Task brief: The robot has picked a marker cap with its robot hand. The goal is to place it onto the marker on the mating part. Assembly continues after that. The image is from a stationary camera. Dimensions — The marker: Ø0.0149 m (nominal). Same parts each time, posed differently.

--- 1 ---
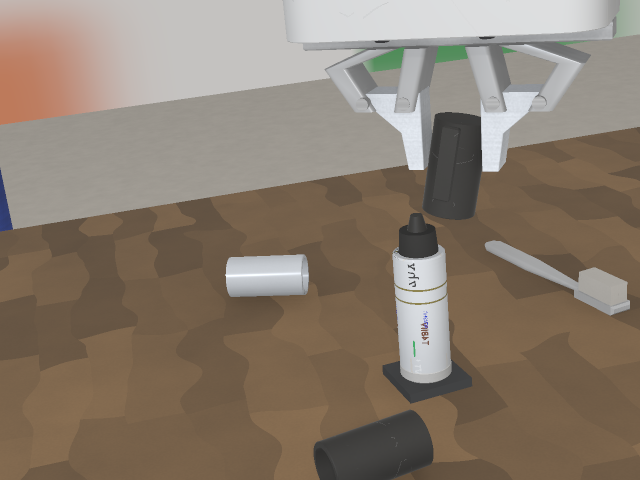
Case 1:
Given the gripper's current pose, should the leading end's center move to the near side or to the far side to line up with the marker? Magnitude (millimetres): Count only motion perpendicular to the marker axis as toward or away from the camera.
far side, 3.3 mm
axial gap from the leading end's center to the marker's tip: 1.9 mm

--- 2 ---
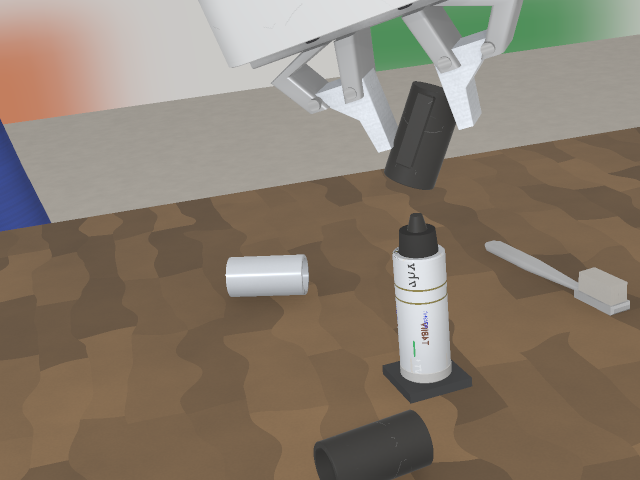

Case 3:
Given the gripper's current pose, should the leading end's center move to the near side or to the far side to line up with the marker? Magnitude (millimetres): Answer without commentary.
near side, 0.6 mm
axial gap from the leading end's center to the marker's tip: 13.3 mm

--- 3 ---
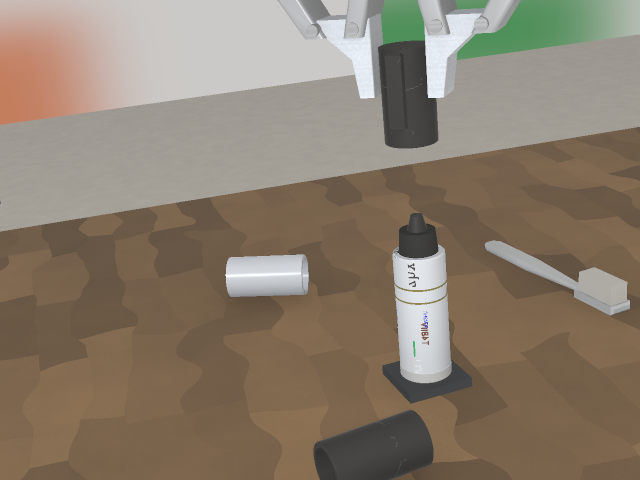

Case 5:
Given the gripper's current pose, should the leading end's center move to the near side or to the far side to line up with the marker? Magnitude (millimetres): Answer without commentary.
0.0 mm
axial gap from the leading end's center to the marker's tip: 27.8 mm

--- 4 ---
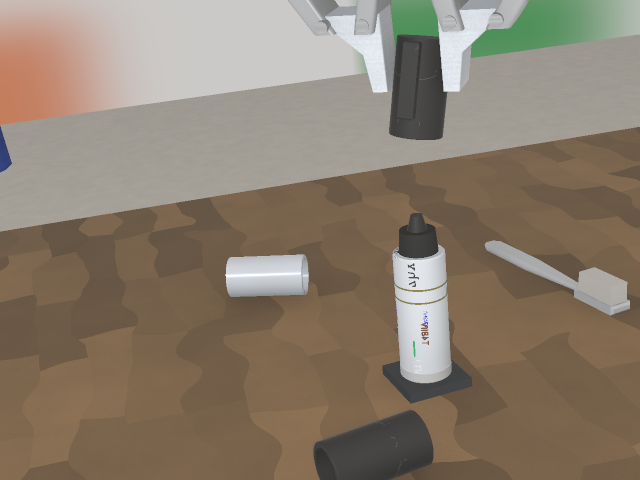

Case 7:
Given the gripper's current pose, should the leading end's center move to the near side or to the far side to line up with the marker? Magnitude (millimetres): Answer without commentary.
far side, 1.2 mm
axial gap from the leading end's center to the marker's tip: 30.3 mm

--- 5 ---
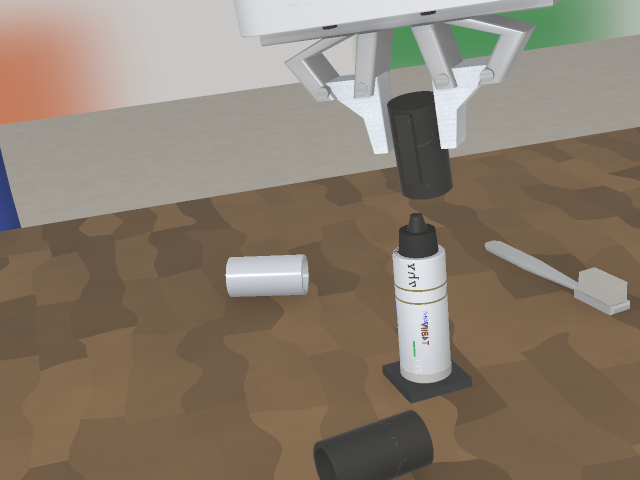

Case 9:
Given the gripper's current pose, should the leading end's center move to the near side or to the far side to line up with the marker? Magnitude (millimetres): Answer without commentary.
near side, 3.2 mm
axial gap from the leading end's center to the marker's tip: 8.8 mm

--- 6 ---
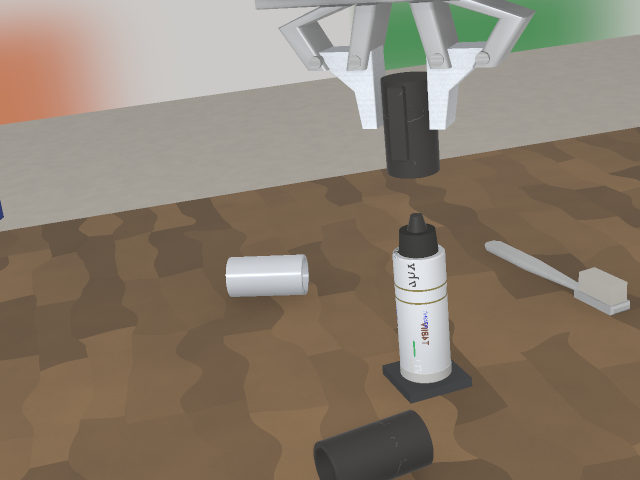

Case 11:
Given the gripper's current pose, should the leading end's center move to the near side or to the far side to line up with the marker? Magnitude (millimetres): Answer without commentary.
0.0 mm
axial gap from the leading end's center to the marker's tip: 16.8 mm

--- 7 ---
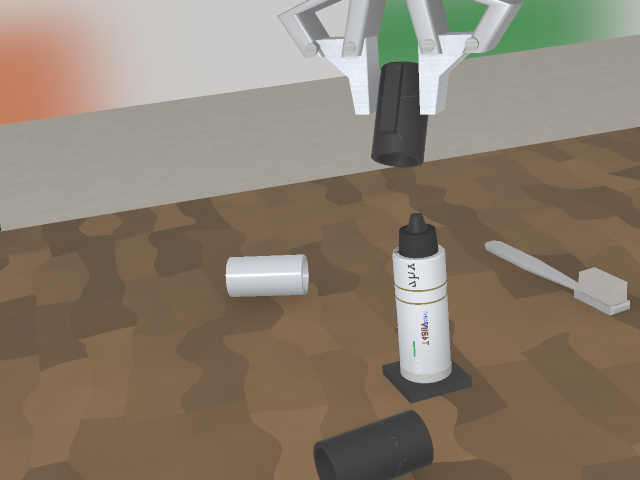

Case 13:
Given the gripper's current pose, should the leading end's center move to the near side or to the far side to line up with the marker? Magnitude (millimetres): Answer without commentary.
near side, 2.3 mm
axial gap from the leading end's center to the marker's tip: 20.7 mm

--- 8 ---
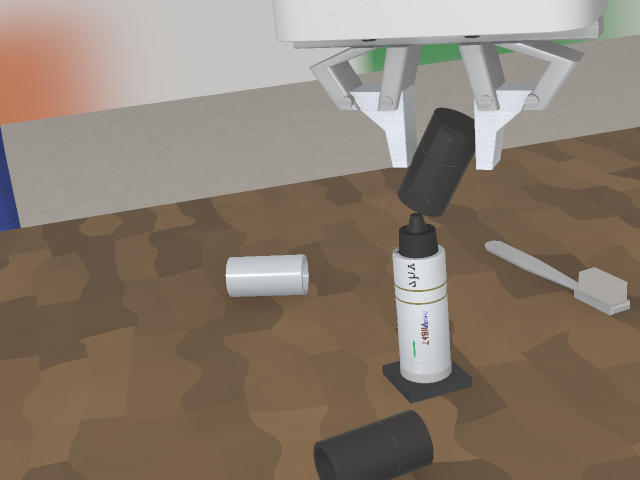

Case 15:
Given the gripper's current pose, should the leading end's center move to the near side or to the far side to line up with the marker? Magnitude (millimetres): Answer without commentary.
near side, 1.0 mm
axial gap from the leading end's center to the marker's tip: 4.5 mm
